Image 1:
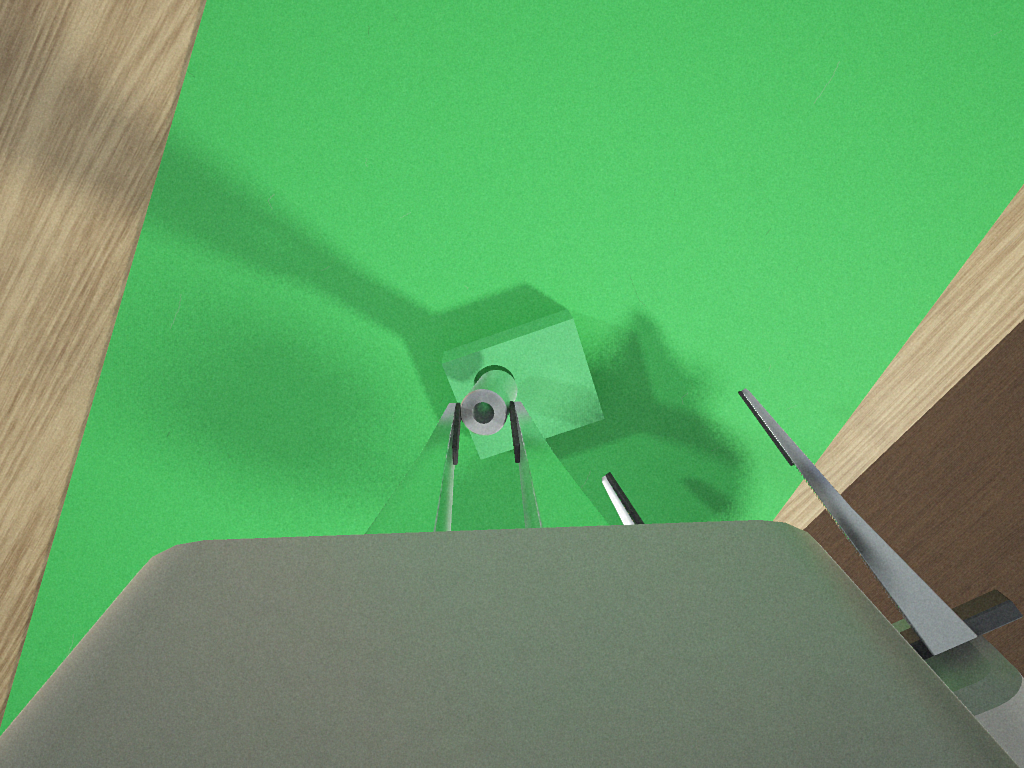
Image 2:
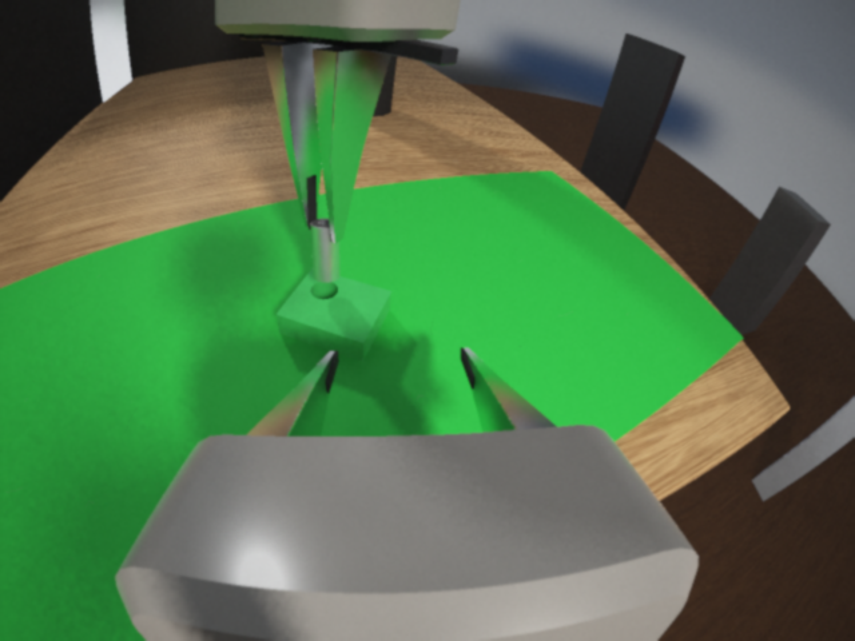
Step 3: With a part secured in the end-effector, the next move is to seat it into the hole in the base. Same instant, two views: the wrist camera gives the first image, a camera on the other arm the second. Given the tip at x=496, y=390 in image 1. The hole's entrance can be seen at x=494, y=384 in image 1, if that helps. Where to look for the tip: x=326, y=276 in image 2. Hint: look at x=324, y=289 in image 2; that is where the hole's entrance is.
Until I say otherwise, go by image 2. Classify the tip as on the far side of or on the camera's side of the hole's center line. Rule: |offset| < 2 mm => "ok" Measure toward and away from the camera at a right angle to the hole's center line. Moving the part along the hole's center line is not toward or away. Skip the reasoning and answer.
ok
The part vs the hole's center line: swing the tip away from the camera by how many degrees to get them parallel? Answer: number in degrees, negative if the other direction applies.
12.4
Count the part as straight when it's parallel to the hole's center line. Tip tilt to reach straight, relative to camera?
12.4° away from the camera.
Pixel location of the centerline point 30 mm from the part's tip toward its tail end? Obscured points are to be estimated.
x=325, y=223
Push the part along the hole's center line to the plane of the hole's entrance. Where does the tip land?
x=327, y=289
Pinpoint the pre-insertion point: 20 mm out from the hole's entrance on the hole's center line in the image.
x=323, y=261
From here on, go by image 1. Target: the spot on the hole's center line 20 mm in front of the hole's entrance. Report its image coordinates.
x=495, y=406
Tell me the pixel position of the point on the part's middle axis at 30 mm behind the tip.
x=483, y=412
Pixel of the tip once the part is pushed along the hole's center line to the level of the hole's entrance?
x=496, y=381
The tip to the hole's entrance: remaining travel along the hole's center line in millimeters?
9.3 mm
